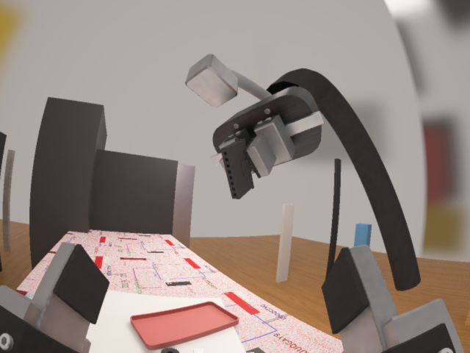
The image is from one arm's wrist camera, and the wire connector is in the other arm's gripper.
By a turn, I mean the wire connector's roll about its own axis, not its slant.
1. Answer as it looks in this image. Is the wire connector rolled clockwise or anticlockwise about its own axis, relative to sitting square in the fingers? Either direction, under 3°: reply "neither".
clockwise
